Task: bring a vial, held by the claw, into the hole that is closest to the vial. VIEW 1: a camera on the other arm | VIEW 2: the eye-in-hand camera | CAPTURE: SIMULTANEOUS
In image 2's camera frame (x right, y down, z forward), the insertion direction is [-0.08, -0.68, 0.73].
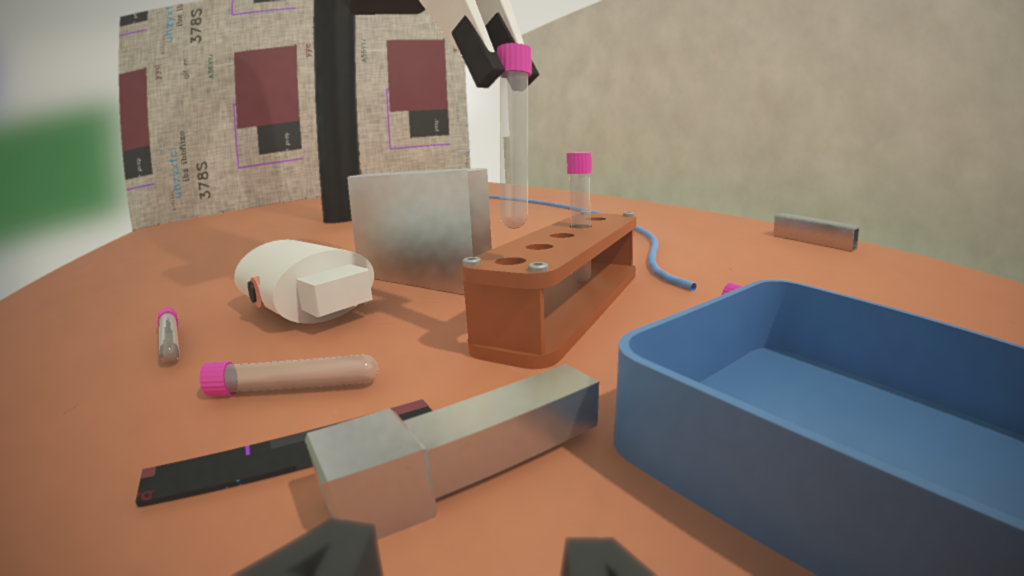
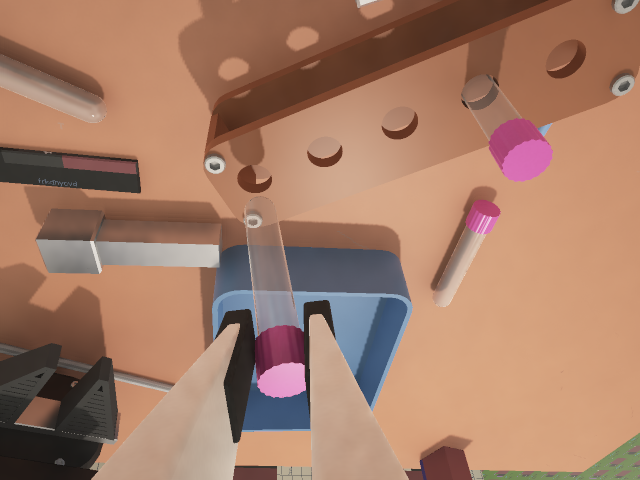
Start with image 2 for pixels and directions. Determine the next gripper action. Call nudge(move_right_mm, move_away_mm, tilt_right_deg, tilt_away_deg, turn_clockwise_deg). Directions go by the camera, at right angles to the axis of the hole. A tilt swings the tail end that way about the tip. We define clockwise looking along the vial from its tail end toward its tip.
nudge(-1.7, -0.7, -6, 4, 0)
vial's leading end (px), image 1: x=513, y=228
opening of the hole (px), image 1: x=510, y=261
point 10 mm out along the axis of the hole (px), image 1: x=509, y=234
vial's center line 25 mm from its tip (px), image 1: x=513, y=160
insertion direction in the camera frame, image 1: [0.05, 0.95, 0.29]
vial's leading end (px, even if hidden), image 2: x=258, y=203
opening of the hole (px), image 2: x=254, y=179
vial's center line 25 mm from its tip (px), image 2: x=266, y=253
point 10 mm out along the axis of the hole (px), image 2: x=253, y=197
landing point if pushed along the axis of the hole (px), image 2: x=259, y=181
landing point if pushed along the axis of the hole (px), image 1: x=515, y=260
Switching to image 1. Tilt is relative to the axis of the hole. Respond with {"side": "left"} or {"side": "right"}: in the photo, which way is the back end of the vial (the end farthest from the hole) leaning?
{"side": "right"}
